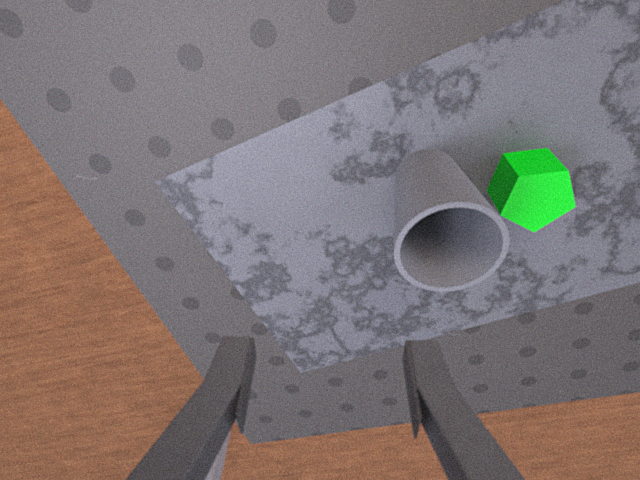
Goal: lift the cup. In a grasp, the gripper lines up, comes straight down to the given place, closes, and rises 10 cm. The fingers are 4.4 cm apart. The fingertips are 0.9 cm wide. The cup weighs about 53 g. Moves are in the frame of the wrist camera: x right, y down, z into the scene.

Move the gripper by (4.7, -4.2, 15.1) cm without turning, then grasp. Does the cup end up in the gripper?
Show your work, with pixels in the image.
Open fingertips: (363, 224) and (432, 225)
Their height above the table: 6.1 cm
Way in: clear.
The fingers overlap it by 2.8 cm from their tips.
Width at the pads: 0.6 cm
Once gripped, the pads press on it about 5° from head-on.
Weight: about 53 g
Center of mass: (436, 207), 3.0 cm horizontally from the middle of where it's gripped
The pads can hold that.
Answer: Yes.

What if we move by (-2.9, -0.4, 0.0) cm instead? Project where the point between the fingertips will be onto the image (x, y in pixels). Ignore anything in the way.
(231, 335)

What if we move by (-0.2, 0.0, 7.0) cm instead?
(321, 310)

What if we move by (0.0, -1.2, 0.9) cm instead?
(328, 302)

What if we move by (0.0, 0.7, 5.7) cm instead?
(327, 331)

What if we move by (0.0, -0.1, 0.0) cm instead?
(329, 344)

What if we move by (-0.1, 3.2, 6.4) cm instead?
(323, 385)

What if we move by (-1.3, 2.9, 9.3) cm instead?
(300, 360)
